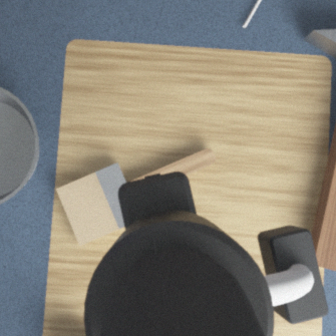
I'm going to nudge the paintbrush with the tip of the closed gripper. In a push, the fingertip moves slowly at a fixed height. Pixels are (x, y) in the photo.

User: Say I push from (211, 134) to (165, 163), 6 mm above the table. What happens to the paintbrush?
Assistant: It slides along with almost no turn.
